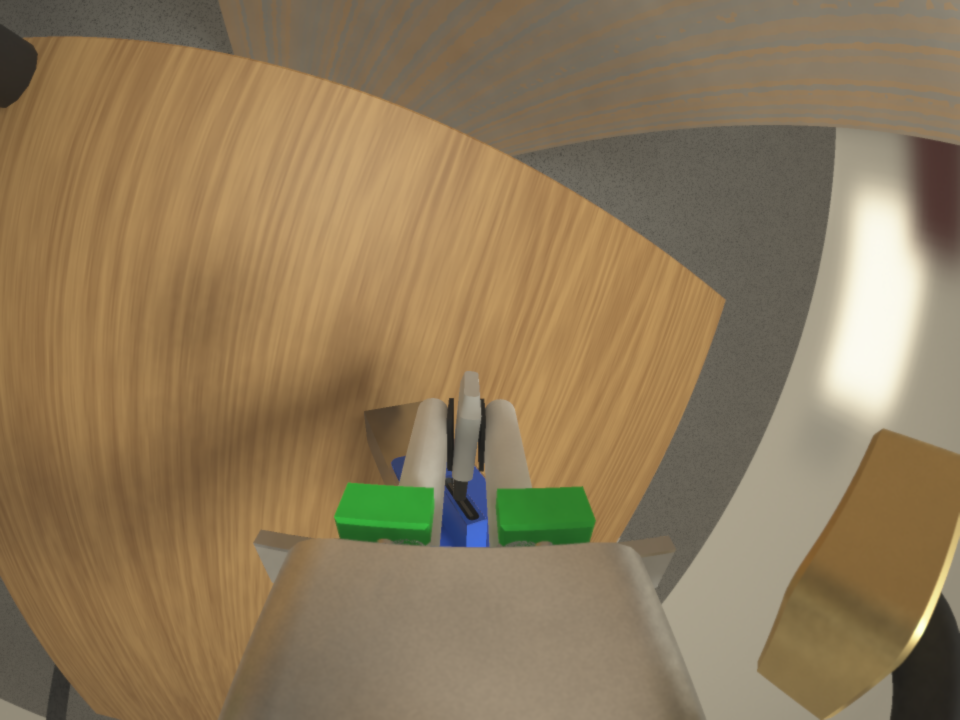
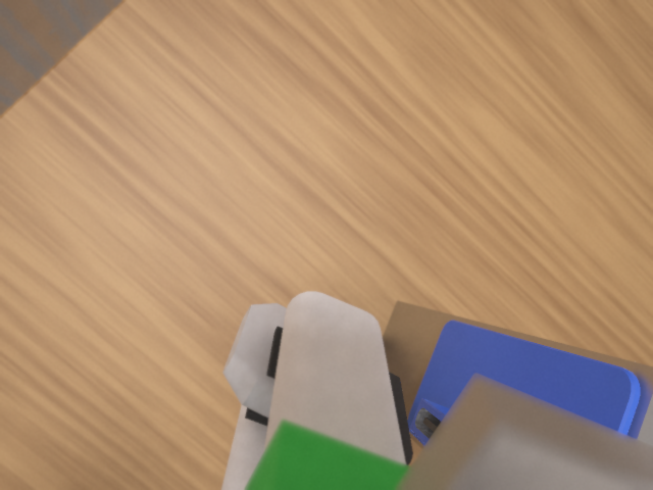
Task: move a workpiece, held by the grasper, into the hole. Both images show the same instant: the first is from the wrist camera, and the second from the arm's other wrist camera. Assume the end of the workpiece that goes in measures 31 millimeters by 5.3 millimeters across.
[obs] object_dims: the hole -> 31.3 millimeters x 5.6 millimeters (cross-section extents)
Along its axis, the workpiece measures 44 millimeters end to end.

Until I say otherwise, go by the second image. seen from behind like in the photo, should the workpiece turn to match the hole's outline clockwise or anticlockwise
anticlockwise
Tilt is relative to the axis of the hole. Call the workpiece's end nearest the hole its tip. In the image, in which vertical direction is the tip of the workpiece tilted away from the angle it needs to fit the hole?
Down
